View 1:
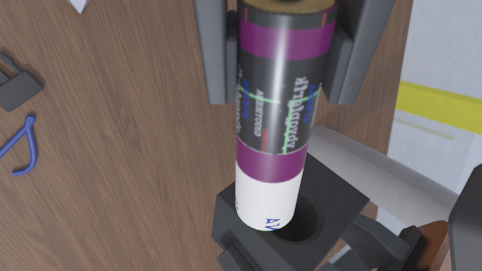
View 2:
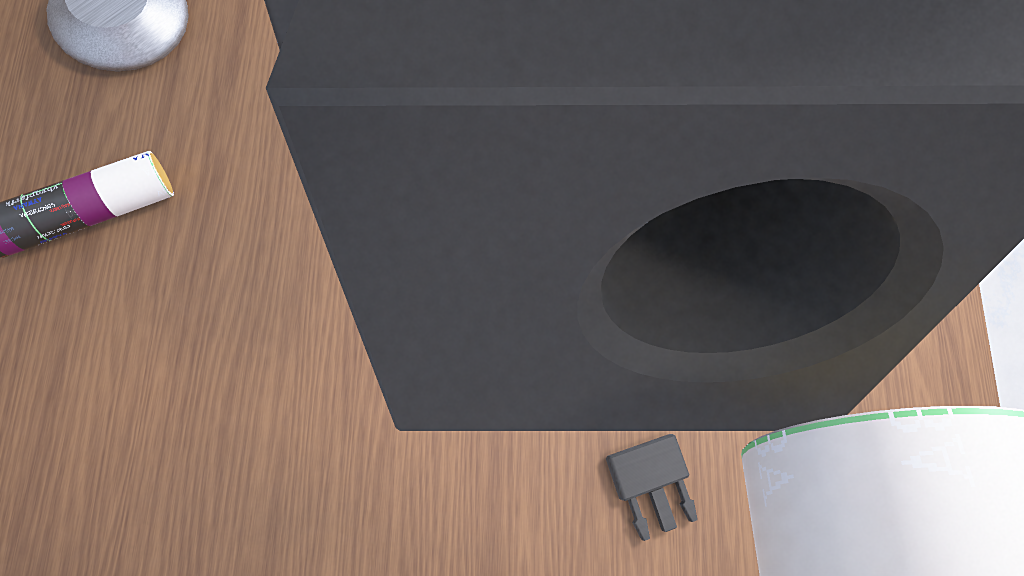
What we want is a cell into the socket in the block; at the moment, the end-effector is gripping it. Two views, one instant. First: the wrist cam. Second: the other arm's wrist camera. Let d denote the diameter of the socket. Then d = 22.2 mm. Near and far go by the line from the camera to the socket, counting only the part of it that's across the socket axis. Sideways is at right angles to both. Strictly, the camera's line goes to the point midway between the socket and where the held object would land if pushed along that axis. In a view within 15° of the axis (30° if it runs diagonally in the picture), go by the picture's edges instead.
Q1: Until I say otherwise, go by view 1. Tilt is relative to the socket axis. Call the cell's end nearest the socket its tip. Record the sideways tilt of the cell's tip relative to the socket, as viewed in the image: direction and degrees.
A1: Right, 9°
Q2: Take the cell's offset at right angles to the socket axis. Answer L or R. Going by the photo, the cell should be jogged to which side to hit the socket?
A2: R
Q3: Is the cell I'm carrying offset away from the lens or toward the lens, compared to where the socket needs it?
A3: It's offset toward the lens.
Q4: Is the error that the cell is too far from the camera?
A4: No
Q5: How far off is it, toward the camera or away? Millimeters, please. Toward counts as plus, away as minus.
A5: +7.8 mm
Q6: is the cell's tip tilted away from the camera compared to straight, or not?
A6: no
